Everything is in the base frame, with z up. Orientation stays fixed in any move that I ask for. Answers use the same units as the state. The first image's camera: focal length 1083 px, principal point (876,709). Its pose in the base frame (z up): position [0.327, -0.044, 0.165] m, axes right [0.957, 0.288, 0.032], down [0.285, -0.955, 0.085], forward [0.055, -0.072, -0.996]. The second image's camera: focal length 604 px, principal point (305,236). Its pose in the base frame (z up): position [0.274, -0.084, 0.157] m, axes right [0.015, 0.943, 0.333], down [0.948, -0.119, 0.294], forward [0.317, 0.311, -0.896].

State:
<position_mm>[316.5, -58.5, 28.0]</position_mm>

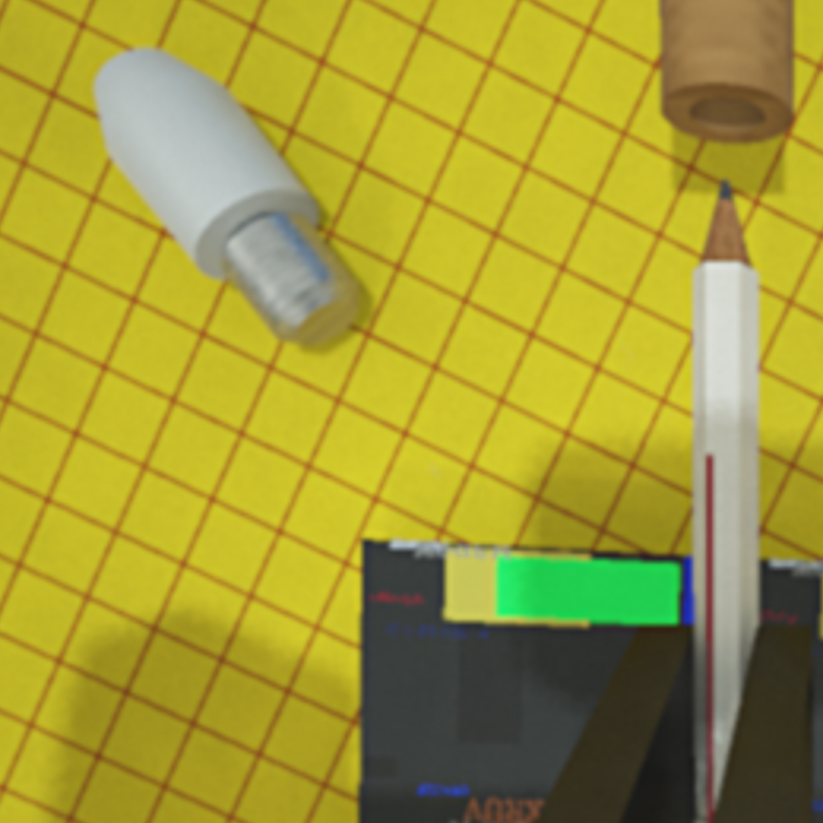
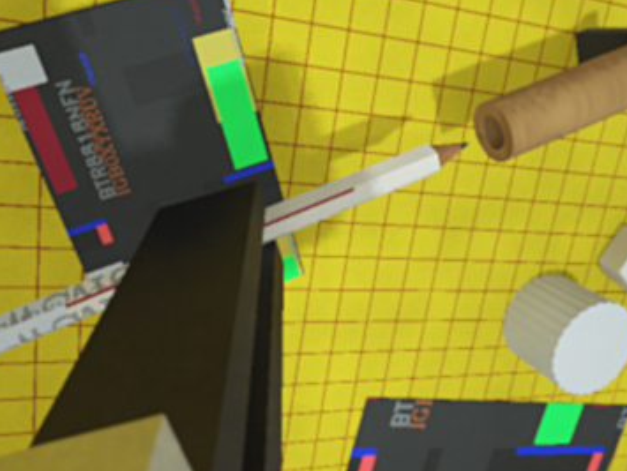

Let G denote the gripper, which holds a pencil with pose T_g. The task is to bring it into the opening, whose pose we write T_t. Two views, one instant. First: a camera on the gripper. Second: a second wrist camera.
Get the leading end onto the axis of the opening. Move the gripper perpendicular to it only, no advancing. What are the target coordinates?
[316.6, -58.5, 27.1]
